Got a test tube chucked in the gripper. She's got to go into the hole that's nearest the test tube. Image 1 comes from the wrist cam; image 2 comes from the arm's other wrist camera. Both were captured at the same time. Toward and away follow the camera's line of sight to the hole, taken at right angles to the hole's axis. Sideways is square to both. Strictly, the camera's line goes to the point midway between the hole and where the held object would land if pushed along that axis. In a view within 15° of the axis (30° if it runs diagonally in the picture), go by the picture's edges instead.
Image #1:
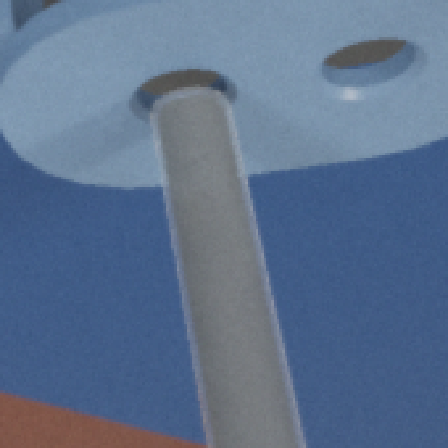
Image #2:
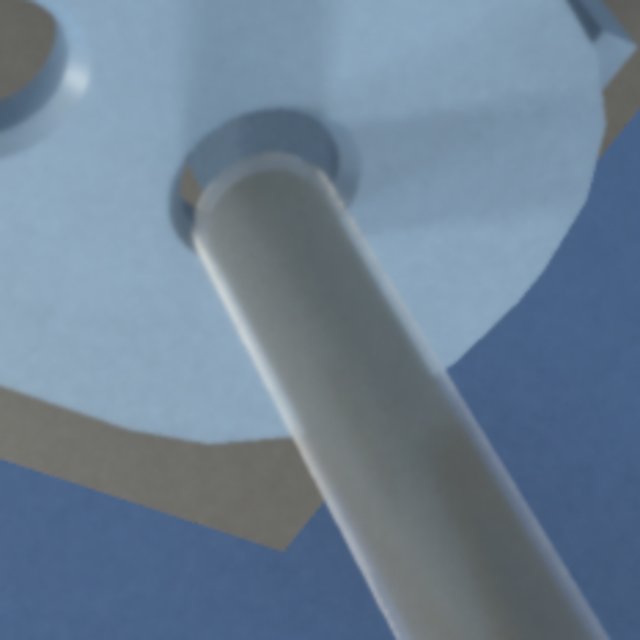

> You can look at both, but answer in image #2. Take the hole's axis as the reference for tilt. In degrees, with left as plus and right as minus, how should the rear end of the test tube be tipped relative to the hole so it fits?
+2°

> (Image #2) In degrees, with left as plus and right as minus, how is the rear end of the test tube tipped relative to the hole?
-2°

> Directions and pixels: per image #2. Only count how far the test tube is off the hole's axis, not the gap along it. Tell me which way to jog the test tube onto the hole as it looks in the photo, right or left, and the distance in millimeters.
Right, 0.9 millimeters

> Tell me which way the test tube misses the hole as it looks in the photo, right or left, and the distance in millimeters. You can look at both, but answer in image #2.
Left, 0.9 millimeters

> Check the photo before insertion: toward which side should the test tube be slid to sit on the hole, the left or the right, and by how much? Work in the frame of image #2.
The right, 0.9 mm
